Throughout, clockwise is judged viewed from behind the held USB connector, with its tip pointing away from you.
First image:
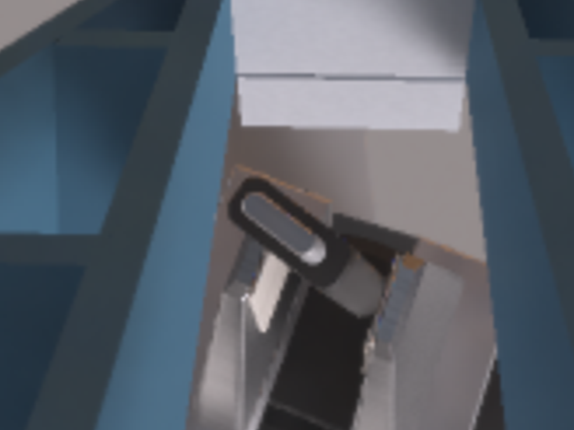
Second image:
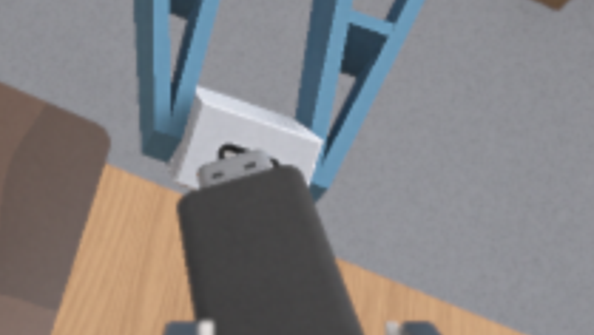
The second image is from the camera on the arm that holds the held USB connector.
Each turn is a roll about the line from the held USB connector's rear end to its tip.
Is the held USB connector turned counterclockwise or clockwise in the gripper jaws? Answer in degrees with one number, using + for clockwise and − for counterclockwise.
-15.3

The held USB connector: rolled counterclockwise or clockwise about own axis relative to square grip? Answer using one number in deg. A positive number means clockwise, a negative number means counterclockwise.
-15.3
